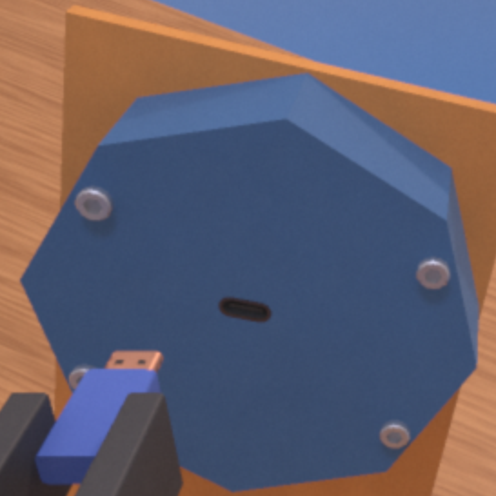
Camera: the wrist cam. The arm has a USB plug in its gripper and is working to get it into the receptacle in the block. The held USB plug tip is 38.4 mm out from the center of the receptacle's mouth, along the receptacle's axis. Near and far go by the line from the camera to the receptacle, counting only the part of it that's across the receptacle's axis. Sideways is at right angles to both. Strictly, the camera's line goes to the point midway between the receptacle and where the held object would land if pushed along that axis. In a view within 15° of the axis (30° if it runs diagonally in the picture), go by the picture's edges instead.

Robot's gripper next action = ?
Roll the USB plug 13 degrees clockwise, as seen from its tail end. Shift the USB plug 1.4 cm right and 1.0 cm farther from the camera. Then guide it straight in.

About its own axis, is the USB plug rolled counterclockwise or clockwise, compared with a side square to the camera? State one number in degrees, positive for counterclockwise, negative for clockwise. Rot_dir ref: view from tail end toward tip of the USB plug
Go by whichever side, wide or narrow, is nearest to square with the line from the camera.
32
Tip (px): (138, 356)
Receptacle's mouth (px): (245, 309)
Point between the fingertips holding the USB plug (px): (102, 435)
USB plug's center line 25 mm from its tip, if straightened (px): (87, 454)
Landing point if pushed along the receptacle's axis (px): (195, 246)
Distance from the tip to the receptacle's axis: 1.7 cm
